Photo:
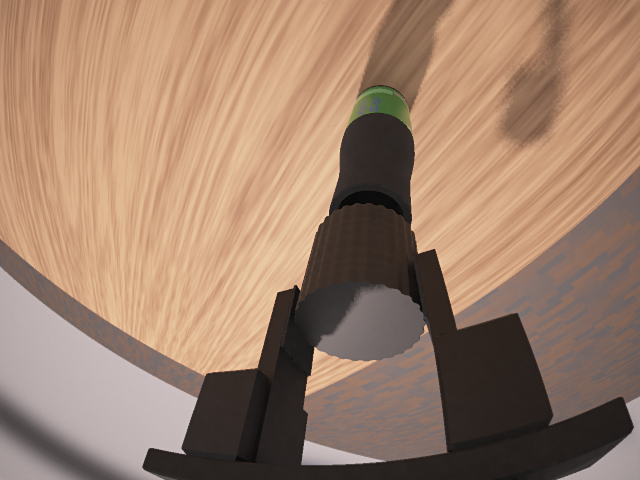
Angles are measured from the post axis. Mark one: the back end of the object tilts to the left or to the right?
right

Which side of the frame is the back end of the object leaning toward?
Right

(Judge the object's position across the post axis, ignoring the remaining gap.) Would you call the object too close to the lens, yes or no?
No

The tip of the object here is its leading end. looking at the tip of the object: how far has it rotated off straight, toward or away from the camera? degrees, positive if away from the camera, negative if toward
+3°

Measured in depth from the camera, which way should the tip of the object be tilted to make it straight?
Toward the camera

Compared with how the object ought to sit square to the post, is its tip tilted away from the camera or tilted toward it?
Away from the camera
